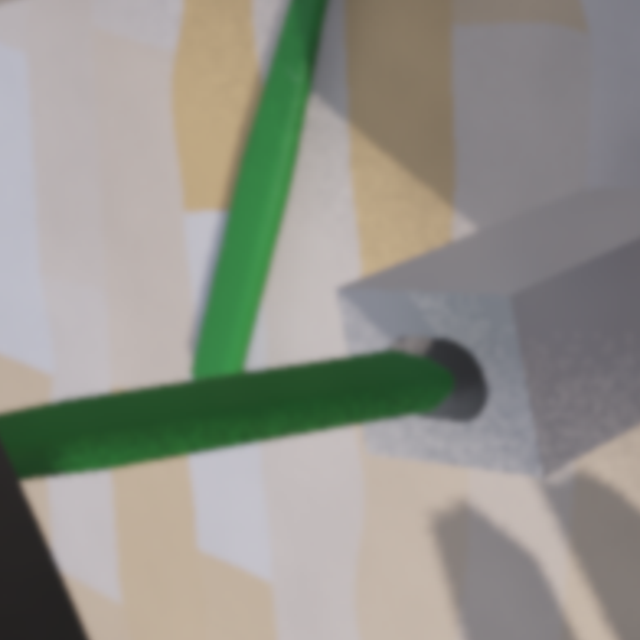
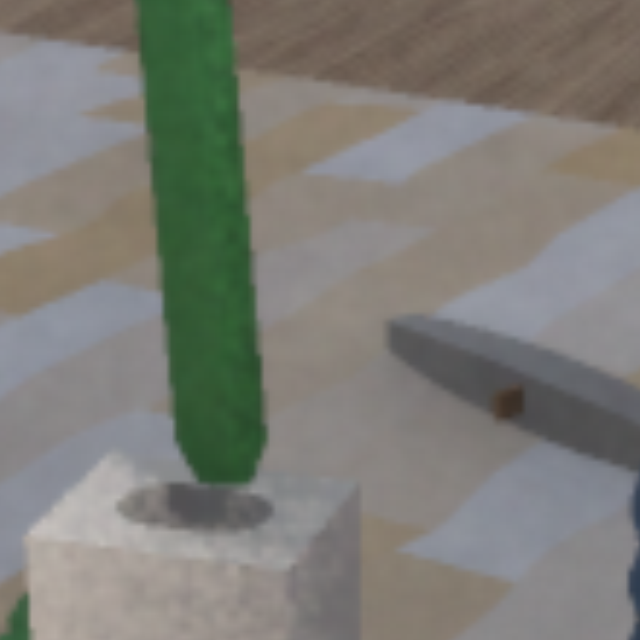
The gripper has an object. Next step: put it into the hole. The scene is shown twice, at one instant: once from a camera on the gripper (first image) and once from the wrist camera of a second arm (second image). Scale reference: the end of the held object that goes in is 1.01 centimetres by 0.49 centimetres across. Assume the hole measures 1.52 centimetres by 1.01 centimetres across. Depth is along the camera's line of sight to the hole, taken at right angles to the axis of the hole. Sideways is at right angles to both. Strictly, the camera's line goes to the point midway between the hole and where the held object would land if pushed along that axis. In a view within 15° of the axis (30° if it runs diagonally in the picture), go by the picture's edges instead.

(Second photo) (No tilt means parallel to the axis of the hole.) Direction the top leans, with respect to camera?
Away from the camera.
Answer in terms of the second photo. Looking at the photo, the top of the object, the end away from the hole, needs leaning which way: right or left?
right
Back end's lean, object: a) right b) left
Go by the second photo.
b
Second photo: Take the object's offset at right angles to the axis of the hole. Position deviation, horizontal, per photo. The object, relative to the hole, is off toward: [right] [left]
Right
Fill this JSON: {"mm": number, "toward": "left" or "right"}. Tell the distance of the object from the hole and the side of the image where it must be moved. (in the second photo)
{"mm": 2.9, "toward": "left"}
